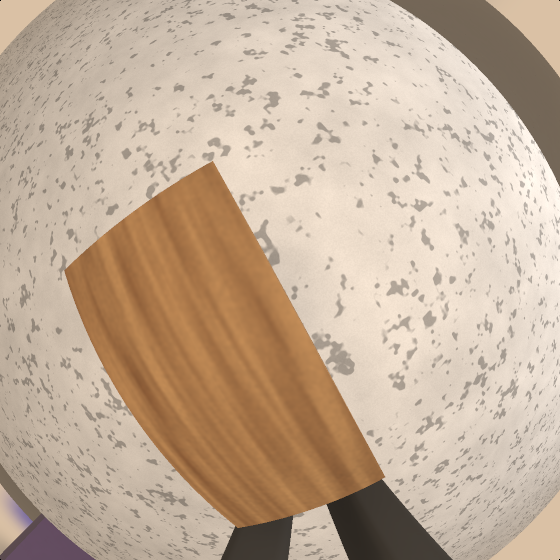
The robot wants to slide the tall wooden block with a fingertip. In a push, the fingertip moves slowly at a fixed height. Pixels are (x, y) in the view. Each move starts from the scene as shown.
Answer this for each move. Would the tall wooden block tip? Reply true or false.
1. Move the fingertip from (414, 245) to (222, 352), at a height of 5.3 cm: true
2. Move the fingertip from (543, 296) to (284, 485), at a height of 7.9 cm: true
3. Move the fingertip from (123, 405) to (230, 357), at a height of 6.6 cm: true
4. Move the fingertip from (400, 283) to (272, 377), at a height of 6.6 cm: true
